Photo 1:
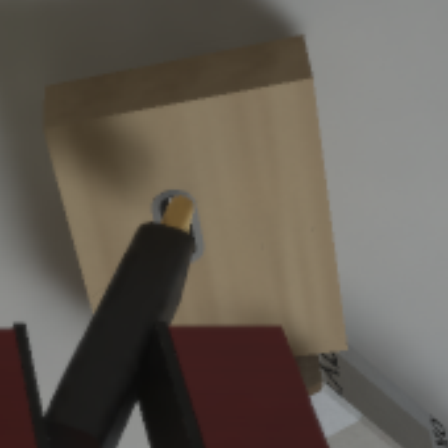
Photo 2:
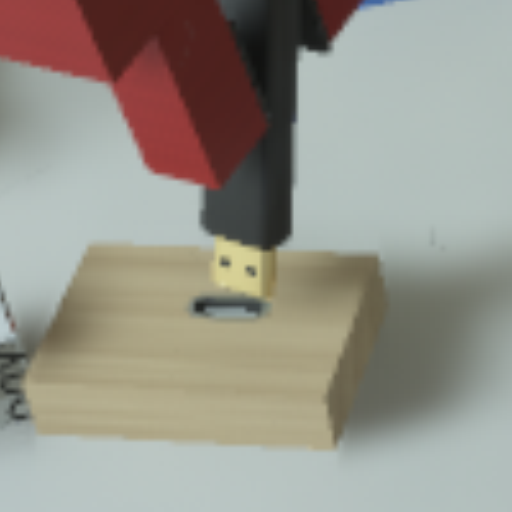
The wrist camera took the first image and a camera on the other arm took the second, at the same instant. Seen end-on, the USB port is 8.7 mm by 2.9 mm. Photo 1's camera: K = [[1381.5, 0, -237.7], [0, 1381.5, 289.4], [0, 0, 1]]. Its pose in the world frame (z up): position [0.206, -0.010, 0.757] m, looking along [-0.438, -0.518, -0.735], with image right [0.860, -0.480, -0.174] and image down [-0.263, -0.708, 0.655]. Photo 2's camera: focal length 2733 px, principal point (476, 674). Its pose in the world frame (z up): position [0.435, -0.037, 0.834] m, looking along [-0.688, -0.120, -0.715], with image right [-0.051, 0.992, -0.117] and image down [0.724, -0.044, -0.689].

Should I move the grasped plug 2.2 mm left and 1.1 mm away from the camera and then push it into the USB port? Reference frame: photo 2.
No. Swing the grasped plug's tail end 13.3° left and 11.2° toward the camera, pivoting on its tip. Roll it 19.2° counterclockwise, as seen from its tail end. Then make that move, and guide it straight in.
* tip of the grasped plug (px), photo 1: (177, 227)
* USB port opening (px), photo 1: (178, 227)
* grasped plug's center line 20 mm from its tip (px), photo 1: (124, 339)
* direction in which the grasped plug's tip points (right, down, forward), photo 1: [0.46, -0.56, 0.69]
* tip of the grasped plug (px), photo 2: (243, 289)
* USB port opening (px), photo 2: (229, 307)
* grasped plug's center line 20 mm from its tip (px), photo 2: (248, 128)
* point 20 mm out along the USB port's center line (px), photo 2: (197, 168)
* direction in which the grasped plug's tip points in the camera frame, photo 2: [-0.07, 0.84, 0.54]
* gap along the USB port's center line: 3.0 mm
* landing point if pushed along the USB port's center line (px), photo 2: (248, 308)
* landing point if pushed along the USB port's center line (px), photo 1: (175, 209)
